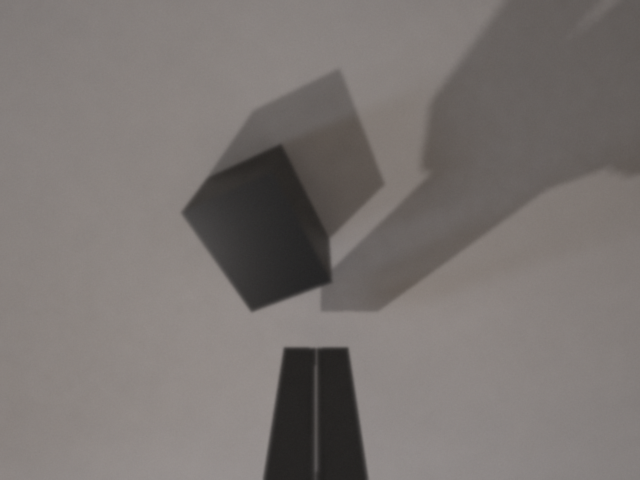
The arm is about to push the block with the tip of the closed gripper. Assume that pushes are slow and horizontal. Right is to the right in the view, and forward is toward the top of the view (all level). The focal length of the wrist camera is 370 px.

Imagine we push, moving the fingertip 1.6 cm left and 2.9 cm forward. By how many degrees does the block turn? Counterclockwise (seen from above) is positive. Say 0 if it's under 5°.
-27

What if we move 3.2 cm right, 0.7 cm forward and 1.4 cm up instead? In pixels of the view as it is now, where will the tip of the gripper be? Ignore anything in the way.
[451, 386]

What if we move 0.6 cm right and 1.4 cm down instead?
[335, 328]

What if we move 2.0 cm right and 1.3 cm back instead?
[383, 393]

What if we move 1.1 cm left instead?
[276, 363]

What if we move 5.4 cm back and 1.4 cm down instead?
[316, 433]
